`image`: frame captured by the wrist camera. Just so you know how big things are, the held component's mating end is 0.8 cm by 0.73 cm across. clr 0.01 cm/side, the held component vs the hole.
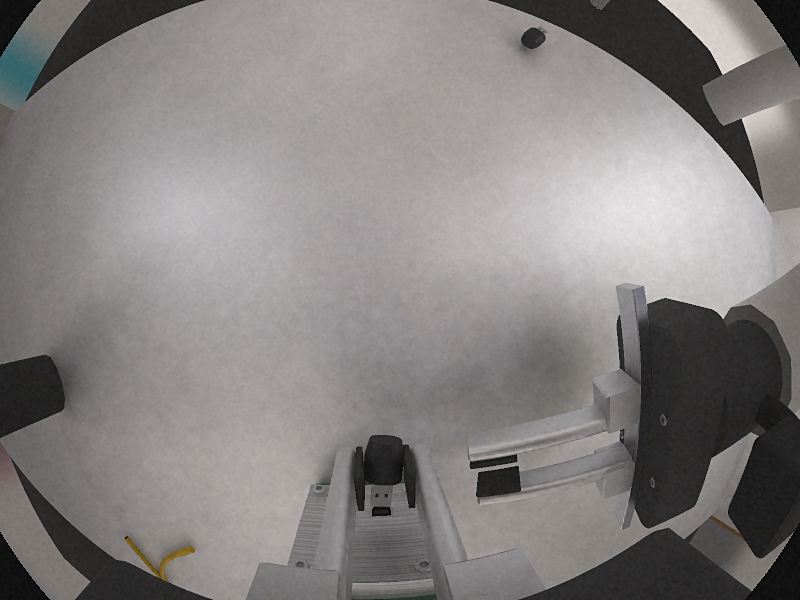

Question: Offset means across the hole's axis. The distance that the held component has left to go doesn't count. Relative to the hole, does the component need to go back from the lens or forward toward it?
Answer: Back from the lens, 7 mm.
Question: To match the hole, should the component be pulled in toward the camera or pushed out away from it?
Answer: Pushed out
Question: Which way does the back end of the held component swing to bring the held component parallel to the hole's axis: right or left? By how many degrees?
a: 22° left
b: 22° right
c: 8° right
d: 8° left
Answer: d
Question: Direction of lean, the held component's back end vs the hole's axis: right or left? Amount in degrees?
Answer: 8° right
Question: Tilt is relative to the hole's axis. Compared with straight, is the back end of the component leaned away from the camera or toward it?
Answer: Away from the camera
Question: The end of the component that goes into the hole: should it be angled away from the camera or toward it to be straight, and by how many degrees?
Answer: Away from the camera, 9°
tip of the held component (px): (380, 502)
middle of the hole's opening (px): (381, 510)
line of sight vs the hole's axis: 46°
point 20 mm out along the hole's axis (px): (378, 477)
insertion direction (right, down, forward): [0.03, 1.00, 0.02]
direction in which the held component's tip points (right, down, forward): [-0.09, 0.99, -0.14]
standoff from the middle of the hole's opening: 12 mm
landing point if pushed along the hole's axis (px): (381, 520)
